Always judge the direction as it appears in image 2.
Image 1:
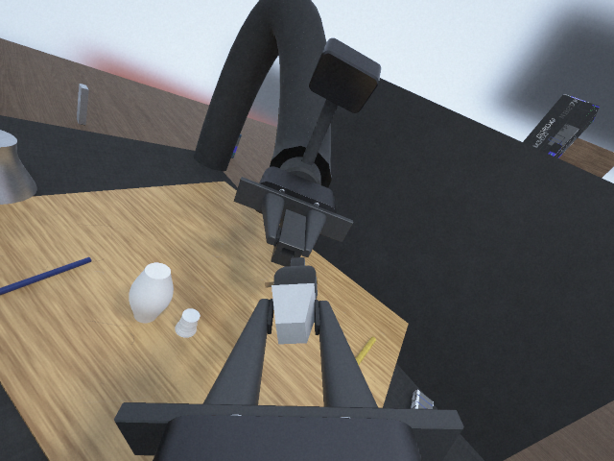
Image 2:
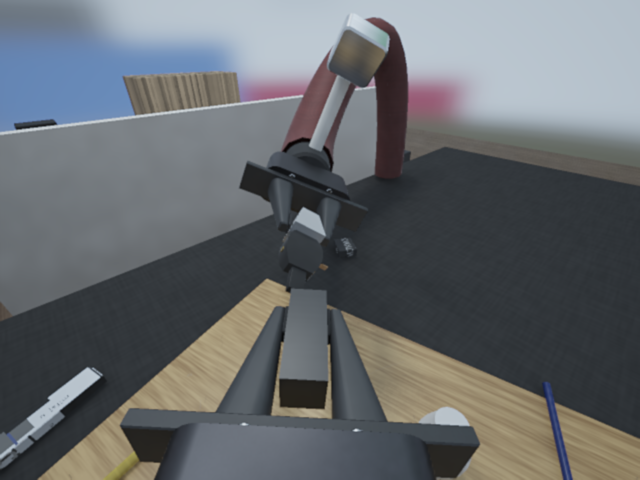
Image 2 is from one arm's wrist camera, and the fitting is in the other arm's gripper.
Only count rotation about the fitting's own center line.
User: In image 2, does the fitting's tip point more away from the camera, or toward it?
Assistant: Toward
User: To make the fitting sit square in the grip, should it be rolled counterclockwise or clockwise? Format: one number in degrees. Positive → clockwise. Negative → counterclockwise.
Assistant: -7
